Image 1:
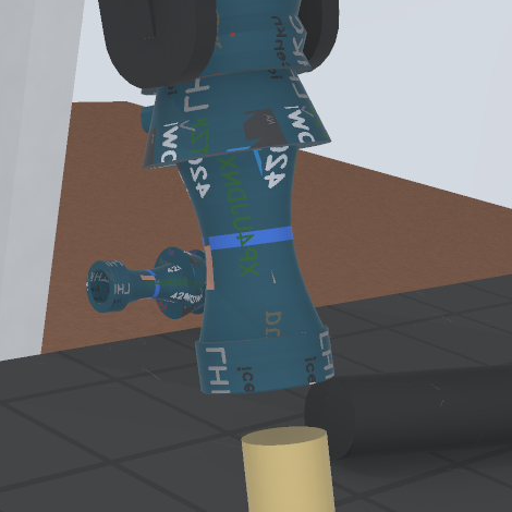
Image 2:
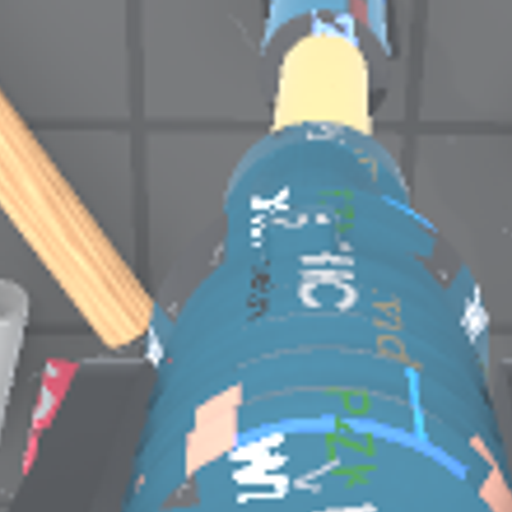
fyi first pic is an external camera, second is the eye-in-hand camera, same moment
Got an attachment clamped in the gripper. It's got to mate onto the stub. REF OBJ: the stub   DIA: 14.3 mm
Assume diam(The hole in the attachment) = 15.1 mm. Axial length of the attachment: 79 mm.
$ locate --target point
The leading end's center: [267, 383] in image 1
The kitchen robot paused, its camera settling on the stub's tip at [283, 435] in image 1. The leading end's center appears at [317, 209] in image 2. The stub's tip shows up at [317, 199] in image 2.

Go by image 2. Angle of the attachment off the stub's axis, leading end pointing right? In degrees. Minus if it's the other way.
-1

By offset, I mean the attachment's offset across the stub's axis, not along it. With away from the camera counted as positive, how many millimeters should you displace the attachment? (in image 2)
2 mm

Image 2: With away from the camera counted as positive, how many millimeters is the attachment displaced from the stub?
-2 mm

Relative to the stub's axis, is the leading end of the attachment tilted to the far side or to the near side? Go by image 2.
far side

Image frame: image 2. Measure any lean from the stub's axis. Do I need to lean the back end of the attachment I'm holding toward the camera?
No.
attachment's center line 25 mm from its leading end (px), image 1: [247, 236]
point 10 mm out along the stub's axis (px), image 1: [277, 376]
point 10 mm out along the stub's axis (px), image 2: [315, 231]
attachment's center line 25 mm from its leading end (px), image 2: [318, 291]
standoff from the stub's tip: 9 mm
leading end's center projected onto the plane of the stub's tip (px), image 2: [318, 182]
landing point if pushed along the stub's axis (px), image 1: [273, 434]

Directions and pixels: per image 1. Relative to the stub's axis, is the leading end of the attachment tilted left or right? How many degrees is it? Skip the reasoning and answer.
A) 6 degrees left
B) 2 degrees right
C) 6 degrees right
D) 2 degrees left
B

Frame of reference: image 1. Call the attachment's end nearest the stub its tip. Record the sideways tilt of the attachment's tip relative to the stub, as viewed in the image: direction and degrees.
Right, 2°
